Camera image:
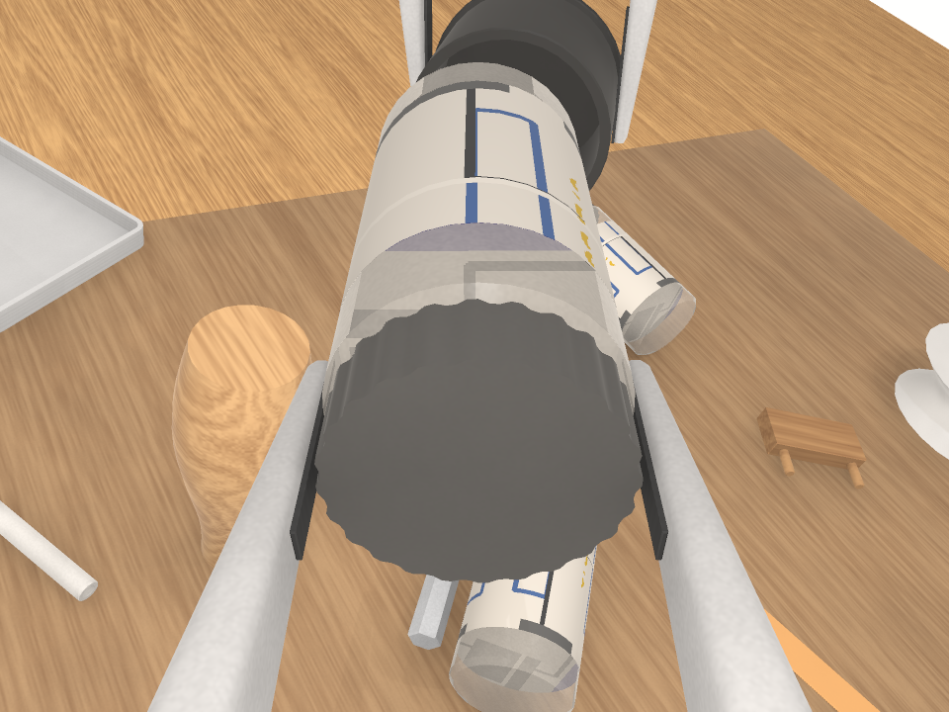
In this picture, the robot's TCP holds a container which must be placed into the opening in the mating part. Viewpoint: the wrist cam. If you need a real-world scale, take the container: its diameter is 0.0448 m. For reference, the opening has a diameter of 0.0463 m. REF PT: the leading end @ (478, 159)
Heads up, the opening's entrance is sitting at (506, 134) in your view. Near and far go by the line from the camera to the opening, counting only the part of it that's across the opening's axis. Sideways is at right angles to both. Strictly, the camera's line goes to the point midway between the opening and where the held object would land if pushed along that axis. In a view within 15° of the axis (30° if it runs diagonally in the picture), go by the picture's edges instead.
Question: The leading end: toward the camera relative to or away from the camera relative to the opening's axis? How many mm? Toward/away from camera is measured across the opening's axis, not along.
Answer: toward, 2 mm
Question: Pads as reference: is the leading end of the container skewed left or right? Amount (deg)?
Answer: 0°
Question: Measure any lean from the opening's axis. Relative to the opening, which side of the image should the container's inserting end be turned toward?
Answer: Right
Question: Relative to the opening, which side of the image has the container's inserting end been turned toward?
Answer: Left
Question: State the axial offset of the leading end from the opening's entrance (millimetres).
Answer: 23 mm
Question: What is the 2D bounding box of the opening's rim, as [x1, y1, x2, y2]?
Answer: [417, 39, 599, 217]
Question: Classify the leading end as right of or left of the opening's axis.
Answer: left
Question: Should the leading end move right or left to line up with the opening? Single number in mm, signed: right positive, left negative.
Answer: 4
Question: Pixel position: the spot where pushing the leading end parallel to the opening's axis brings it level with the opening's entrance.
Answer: (495, 120)
